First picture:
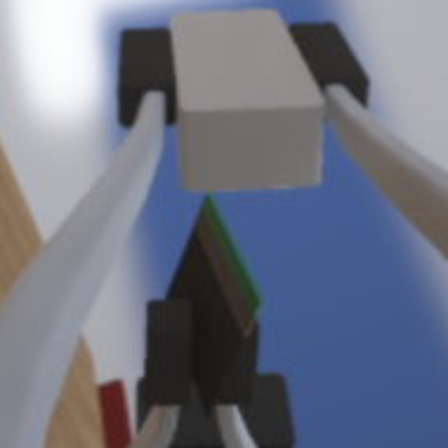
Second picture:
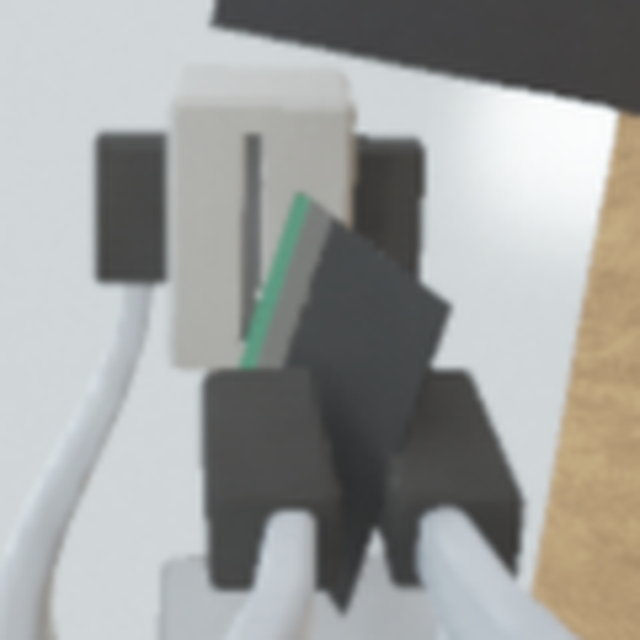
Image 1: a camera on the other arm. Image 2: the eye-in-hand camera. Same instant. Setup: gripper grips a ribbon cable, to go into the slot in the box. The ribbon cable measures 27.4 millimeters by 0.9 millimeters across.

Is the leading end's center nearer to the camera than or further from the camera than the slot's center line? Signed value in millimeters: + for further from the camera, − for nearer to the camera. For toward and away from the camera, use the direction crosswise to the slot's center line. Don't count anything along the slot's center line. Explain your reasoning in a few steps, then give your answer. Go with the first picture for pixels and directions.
The first picture: leading end at (232, 241), slot at (239, 126)
The second picture: leading end at (259, 314), slot at (252, 242)
Let g be the gap along the axis, d the offset away from the first picture's camera, and s the offset to the right in the first picture
s ≈ -1.1 mm
In the first picture it looks 23.6 mm out along the axis: 0.83 g - 0.56 d = 23.6
In the second picture it looks 7.6 mm out along the axis: 0.38 g - 0.92 d + 0.11 s = 7.6
Solving: g = 31.6 mm, d = 4.6 mm
Answer: 4.6

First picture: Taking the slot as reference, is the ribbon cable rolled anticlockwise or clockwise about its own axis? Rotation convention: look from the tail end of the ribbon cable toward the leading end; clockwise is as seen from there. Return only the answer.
clockwise

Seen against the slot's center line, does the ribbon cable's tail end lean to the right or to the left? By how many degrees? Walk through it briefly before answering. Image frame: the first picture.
Leading end at (232, 241)
20 mm back along its center line: (204, 307)
If it were straight, that would be at (232, 316)
The difference has a component of 28.1 px to the left
At about 4.47 px/mm, that's 28.1 / 4.47 = 6.3 mm
Its tail end leans asin(6.3 / 20) = 18° that way, so its leading end points to the right
Answer: left, 18 degrees

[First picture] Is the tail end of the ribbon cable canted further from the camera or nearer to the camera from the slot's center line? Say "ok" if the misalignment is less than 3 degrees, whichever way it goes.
ok

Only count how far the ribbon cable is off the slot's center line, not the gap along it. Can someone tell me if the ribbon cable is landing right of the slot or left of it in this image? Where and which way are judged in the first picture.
It's landing left of it.

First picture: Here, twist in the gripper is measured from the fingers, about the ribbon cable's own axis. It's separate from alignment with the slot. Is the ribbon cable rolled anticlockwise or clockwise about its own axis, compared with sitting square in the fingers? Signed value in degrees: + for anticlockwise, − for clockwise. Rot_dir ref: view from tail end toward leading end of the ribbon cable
-18
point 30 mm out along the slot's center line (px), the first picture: (238, 253)
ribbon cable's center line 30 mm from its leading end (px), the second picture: (374, 438)
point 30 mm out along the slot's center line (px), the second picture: (254, 349)
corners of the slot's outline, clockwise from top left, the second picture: (245, 134), (264, 135), (258, 344), (240, 344)
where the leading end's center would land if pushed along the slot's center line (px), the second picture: (255, 206)
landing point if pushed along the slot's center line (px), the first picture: (234, 112)
